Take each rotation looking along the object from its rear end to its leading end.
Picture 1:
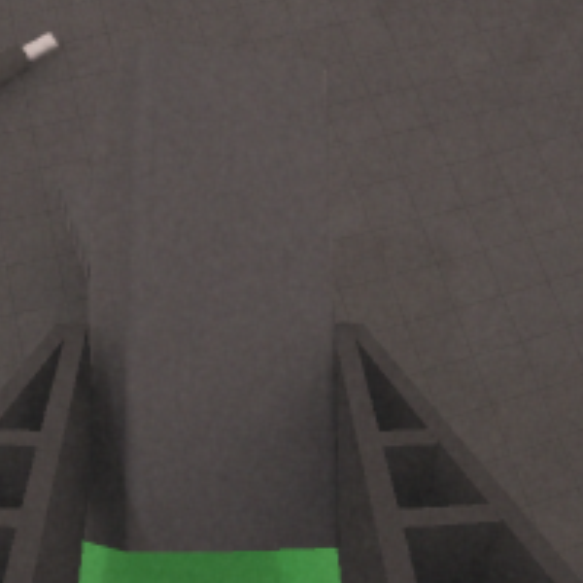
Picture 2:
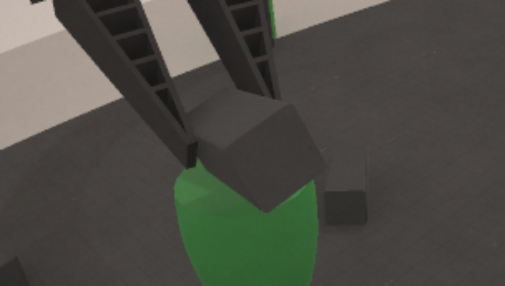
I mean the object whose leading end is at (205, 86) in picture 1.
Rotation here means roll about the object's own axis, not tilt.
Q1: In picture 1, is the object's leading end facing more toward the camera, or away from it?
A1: away
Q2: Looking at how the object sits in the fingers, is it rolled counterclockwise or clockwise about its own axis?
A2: clockwise
